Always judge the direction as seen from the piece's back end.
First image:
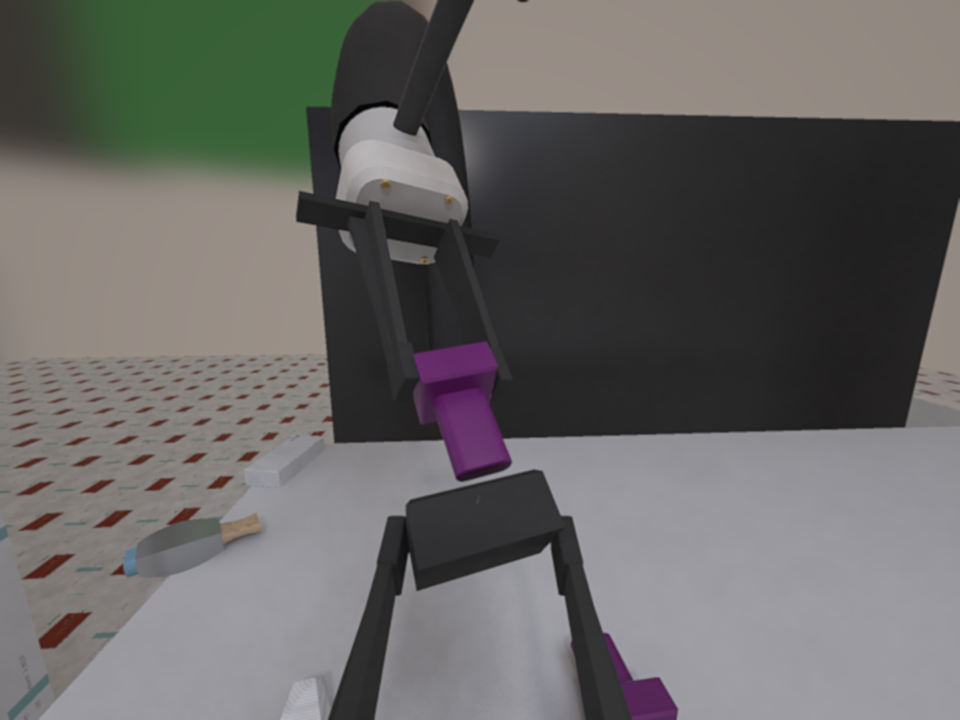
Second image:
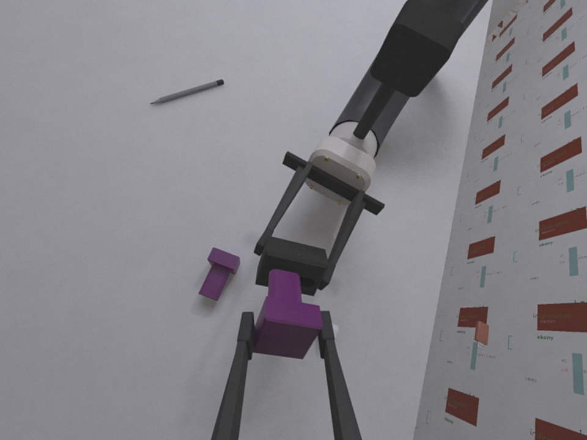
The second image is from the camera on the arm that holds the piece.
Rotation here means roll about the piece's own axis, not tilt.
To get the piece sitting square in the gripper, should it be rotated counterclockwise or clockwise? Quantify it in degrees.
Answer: counterclockwise, 17°
